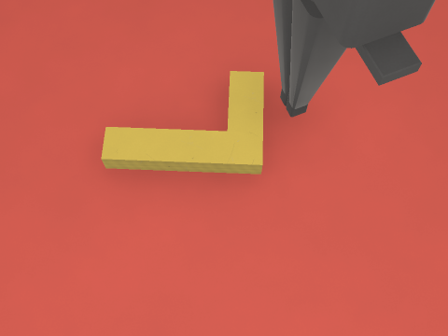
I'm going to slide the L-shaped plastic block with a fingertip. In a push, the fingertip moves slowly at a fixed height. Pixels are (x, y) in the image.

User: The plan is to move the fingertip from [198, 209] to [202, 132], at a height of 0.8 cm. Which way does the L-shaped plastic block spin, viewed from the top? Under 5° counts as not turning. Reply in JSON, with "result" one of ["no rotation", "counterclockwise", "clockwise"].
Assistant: {"result": "no rotation"}
